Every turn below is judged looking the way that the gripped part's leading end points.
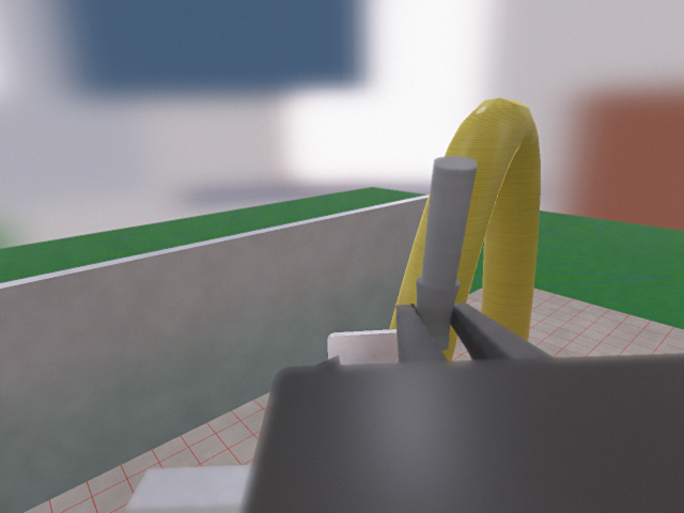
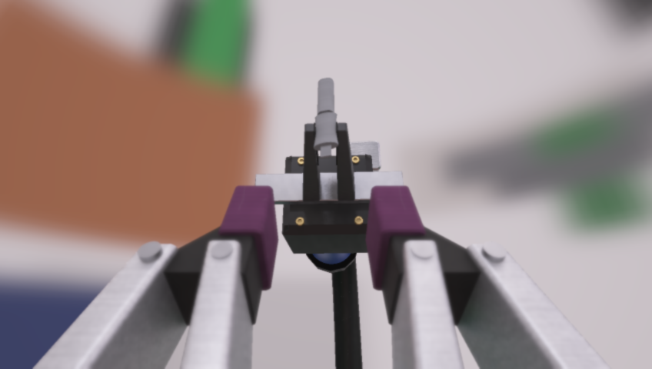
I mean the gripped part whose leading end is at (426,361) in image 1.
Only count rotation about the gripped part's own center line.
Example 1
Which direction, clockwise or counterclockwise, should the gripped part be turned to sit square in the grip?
Counterclockwise
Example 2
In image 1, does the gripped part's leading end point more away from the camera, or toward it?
Away
